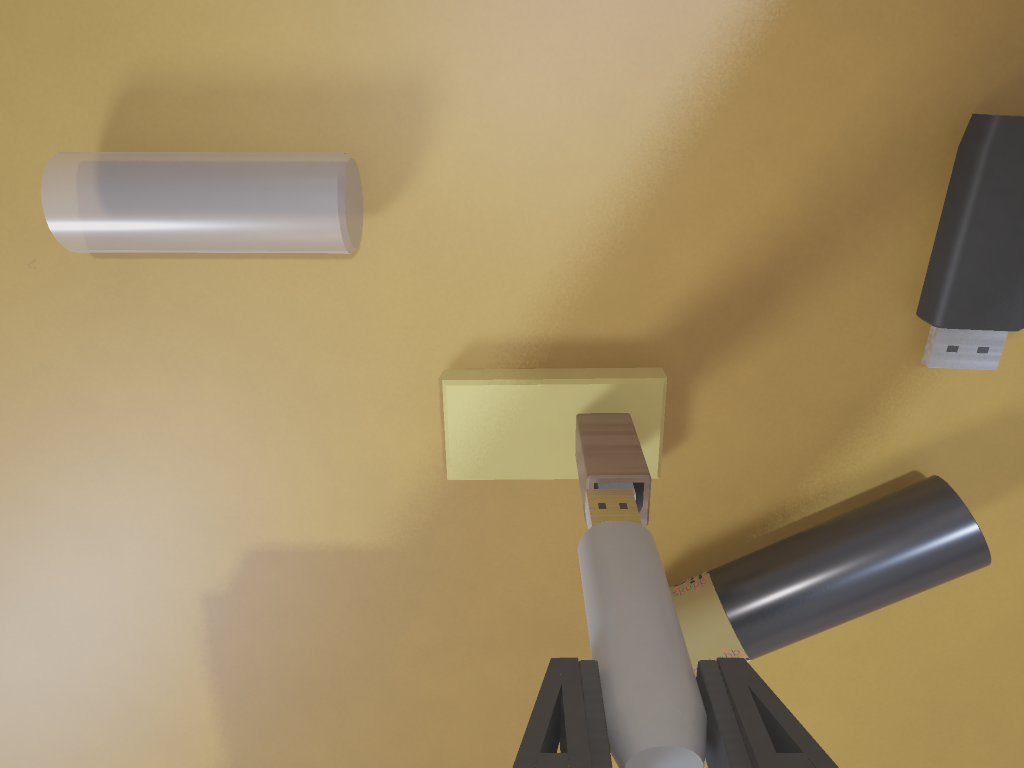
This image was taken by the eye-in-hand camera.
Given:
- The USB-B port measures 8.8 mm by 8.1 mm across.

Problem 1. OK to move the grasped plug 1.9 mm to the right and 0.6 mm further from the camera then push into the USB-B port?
Yes. It's already straight, so go ahead.
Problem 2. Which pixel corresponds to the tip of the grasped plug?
(607, 505)
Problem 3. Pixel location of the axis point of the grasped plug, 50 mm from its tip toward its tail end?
(658, 746)
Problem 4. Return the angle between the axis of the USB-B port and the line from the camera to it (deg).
32 degrees
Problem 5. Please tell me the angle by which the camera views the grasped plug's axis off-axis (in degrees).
34 degrees
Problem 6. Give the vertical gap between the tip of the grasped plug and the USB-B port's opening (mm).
1.4 mm
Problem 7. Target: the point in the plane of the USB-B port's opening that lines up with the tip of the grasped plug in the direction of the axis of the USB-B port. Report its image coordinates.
(606, 501)
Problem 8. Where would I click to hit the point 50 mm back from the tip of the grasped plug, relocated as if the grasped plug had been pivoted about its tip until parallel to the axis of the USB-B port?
(656, 738)
